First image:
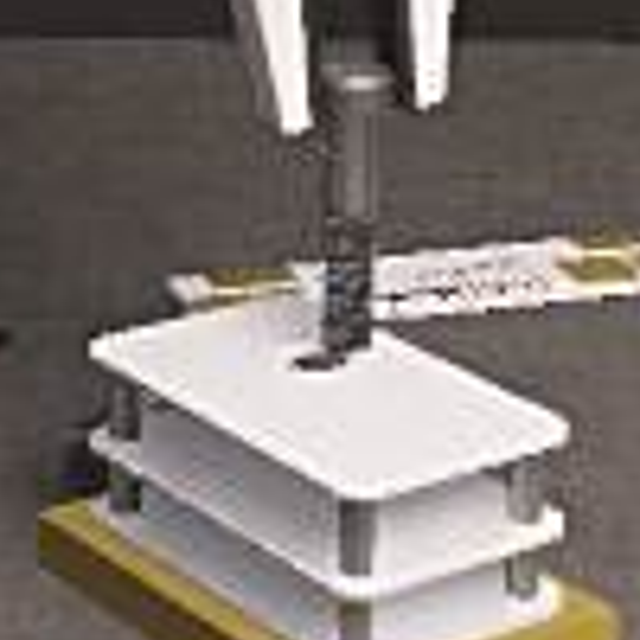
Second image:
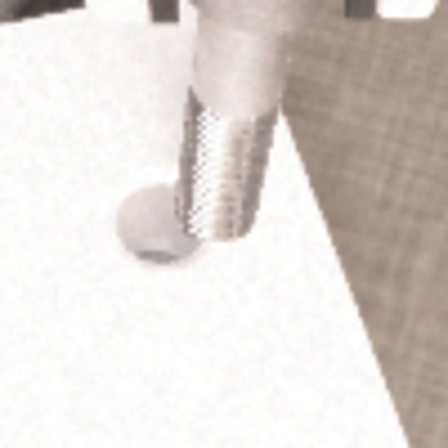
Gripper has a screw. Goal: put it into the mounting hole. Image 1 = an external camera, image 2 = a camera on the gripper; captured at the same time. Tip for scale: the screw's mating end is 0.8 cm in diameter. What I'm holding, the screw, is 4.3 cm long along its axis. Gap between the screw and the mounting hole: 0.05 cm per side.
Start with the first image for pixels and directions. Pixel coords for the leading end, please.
[347, 345]
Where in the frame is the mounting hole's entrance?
[316, 356]
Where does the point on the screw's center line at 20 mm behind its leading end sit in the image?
[349, 219]
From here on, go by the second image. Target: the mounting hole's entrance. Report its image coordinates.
[161, 217]
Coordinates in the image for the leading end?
[216, 211]
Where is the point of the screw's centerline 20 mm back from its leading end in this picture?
[235, 94]
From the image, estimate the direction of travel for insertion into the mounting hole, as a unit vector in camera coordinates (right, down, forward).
[-0.09, 0.48, 0.87]
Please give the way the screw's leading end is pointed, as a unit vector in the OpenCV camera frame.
[-0.09, 0.48, 0.87]
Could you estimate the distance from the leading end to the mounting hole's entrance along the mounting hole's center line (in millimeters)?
1.0
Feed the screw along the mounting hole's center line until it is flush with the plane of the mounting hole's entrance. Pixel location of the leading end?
[215, 216]
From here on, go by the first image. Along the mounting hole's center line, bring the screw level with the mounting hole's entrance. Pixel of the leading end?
[347, 352]
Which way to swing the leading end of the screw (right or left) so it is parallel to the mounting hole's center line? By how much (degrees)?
0°
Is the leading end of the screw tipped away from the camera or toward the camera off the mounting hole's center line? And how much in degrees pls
0°
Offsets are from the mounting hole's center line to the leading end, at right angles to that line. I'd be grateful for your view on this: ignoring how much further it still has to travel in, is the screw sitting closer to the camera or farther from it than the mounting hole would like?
farther
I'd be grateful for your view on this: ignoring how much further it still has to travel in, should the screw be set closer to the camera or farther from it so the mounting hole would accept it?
closer
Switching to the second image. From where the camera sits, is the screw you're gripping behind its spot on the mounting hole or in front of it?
Behind
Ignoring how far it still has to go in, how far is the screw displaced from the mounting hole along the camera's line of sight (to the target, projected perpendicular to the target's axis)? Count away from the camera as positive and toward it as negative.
+0.8 mm
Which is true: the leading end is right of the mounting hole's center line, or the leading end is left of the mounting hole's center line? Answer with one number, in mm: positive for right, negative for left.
5.0
